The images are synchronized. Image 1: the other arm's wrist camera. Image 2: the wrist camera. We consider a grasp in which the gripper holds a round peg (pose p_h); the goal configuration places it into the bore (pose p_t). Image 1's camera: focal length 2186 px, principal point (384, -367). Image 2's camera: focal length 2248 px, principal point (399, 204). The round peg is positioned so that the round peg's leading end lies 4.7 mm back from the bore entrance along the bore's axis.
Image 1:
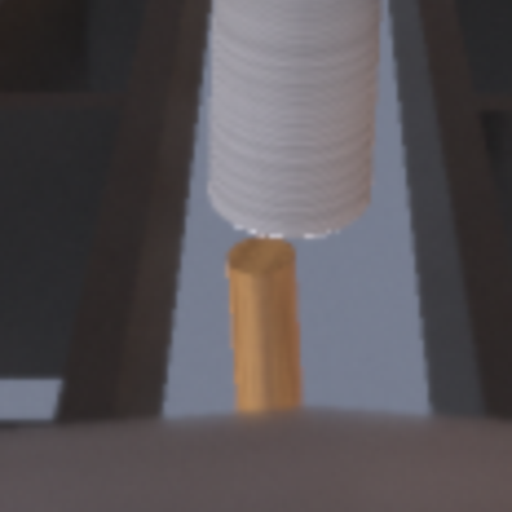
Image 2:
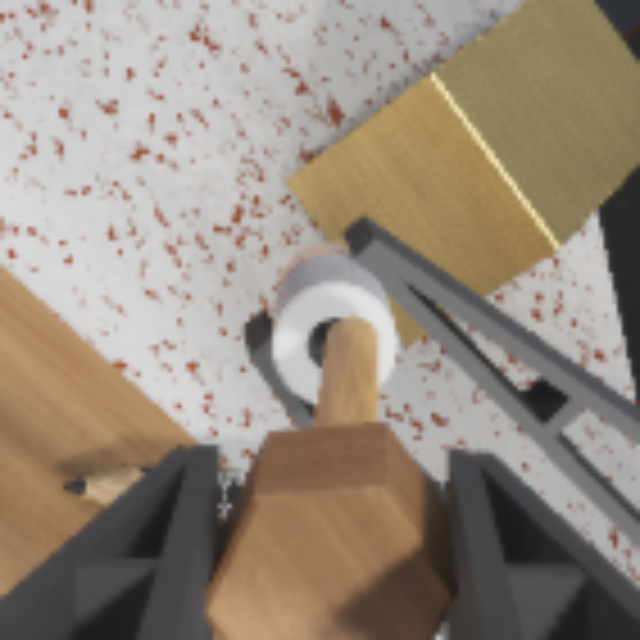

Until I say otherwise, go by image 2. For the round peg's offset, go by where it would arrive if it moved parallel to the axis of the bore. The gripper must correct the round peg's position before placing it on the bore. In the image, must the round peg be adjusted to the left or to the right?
To the left
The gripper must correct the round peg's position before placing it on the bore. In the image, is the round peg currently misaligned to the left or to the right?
To the right
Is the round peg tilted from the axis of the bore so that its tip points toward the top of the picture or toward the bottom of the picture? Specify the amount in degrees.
4.1° up
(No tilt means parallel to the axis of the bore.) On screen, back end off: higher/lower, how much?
Lower, 4.1°
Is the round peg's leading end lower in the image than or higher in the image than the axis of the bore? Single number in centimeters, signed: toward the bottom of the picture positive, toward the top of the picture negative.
-0.10
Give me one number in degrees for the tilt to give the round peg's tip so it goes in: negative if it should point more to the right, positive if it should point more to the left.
+2.5°
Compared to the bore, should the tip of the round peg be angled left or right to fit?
Left.
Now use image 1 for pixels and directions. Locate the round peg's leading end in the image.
(261, 255)
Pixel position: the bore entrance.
(289, 195)
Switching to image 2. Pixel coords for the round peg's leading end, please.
(353, 342)
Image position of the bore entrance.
(334, 345)
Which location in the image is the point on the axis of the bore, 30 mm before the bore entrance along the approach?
(340, 408)
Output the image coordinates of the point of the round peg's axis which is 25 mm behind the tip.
(346, 417)
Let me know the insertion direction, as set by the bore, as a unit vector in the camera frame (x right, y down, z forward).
[-0.04, -0.10, 0.99]
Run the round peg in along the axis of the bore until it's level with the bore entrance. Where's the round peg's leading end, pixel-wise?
(351, 334)
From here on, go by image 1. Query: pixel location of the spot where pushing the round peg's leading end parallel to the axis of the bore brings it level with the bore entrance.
(263, 197)
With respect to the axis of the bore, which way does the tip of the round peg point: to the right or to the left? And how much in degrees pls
4.6° left
